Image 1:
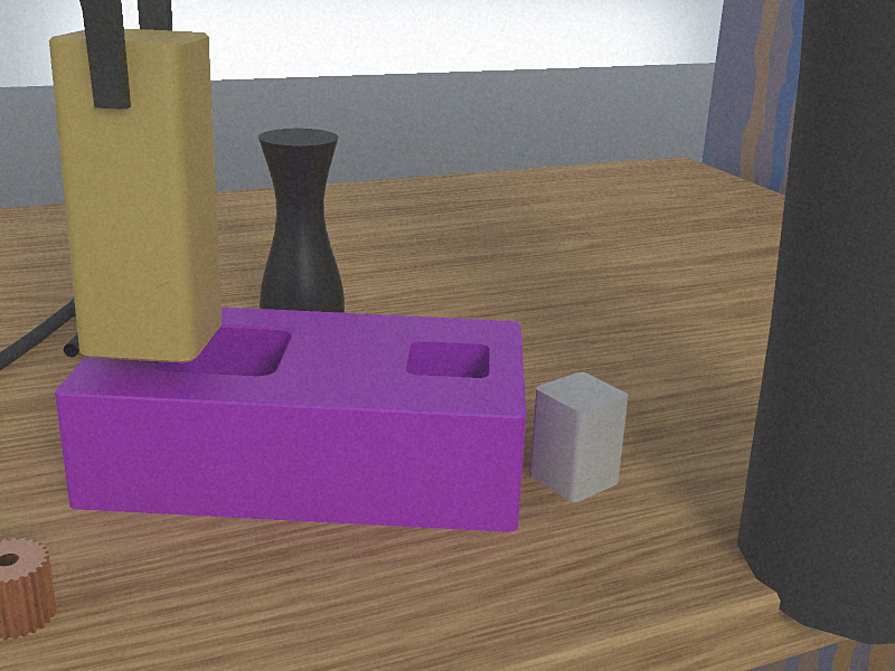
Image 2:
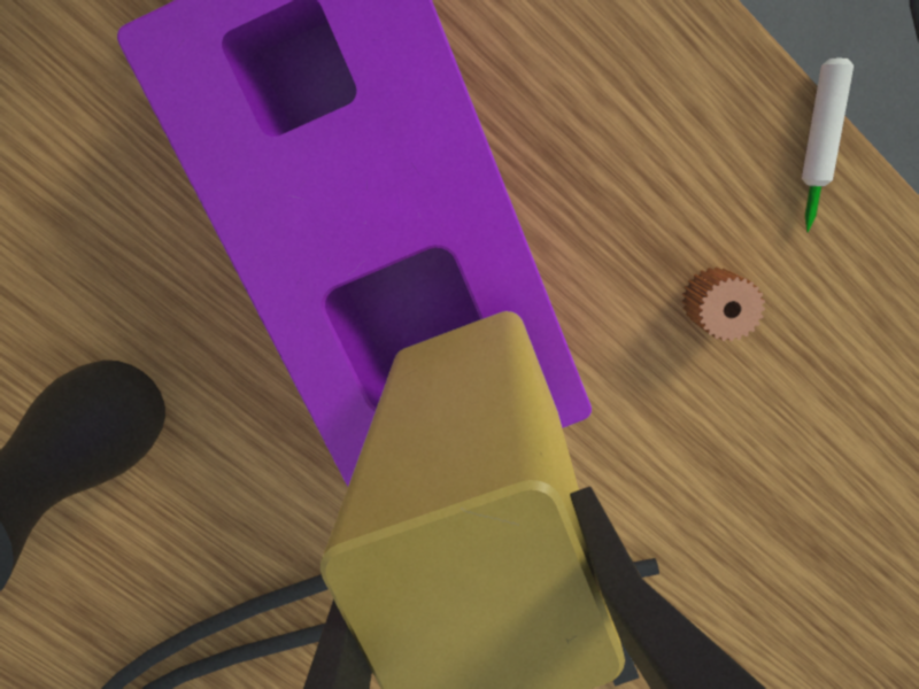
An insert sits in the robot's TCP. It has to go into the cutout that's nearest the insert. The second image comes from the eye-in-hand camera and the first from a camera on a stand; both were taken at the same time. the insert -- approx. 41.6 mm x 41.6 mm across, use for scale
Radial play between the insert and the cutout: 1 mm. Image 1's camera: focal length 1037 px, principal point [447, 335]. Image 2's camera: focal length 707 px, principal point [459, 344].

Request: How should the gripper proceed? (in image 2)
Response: Swing the insert's rear end 2.0° right, pivoting on its tip. Shift the insert 21.4 mm left and 15.3 mm toward the camera. Then slide it straight in.
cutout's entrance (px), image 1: [226, 348]
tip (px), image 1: [153, 339]
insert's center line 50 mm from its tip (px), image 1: [144, 205]
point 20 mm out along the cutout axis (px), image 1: [223, 298]
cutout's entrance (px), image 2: [410, 332]
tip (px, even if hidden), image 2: [477, 389]
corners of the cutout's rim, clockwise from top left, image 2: [317, 296], [447, 241], [500, 367], [376, 417]
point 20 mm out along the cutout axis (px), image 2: [406, 351]
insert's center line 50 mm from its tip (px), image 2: [476, 463]
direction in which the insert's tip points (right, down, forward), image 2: [0.03, -0.30, 0.95]
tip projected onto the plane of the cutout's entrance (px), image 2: [476, 381]
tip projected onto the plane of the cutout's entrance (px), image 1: [155, 359]
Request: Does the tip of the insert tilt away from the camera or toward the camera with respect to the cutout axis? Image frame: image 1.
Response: toward
